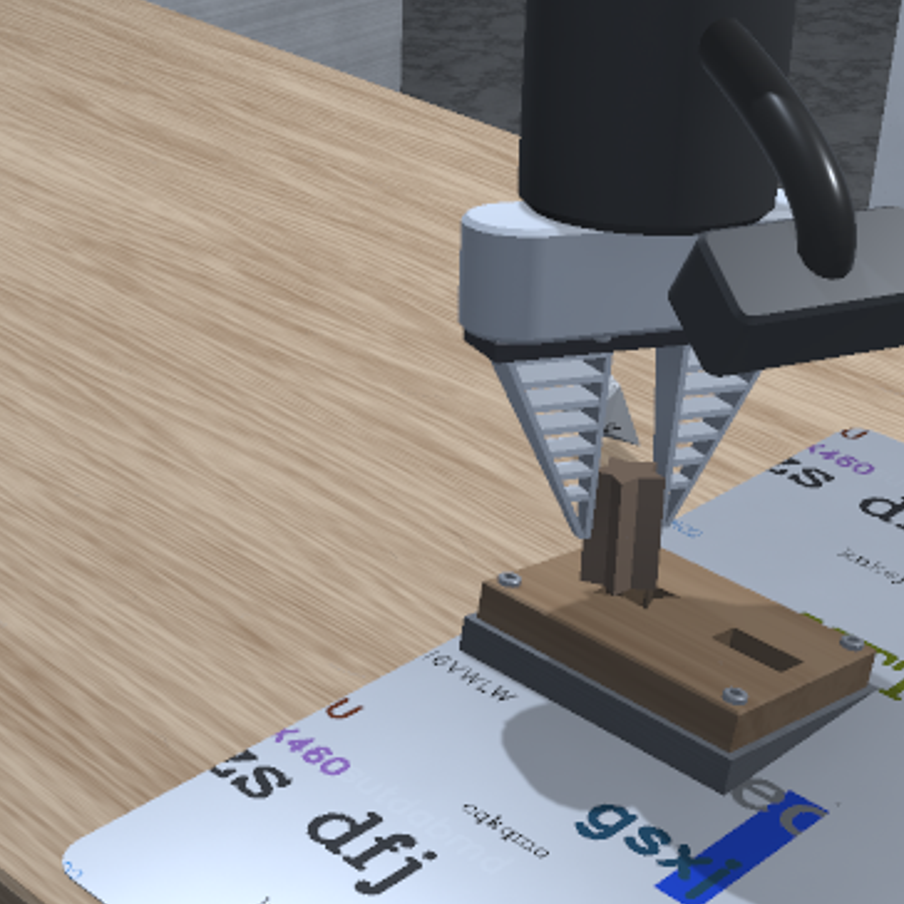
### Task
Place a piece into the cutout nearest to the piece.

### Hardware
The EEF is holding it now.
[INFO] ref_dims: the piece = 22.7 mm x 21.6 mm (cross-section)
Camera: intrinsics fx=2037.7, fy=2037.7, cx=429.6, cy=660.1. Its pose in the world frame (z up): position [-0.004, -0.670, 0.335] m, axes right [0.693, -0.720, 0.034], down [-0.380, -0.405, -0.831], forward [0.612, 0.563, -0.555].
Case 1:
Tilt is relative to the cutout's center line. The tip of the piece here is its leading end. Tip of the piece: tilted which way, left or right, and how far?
7° to the right
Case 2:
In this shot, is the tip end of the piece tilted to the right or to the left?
It's tilted to the right.
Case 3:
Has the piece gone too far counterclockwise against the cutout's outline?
No
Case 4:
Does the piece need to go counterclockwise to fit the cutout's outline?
Yes
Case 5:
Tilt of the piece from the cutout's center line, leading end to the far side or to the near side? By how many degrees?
1° to the near side
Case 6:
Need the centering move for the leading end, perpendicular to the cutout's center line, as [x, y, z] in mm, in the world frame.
[7.1, -0.3, -1.1]
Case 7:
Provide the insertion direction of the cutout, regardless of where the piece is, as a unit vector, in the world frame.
[-0.15, 0.00, -0.99]
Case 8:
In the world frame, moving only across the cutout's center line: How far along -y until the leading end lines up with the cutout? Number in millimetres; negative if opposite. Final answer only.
0.3
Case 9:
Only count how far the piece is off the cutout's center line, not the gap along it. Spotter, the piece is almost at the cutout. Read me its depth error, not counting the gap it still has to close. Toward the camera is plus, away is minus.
+5.8 mm
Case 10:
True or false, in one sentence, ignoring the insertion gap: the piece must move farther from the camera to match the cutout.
True, it must move farther from the camera.
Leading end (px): (620, 580)
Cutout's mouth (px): (633, 588)
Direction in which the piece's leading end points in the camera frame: [-0.03, 0.90, 0.44]
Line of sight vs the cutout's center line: 66°
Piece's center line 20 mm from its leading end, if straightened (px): (632, 518)
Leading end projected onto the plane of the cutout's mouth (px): (617, 593)
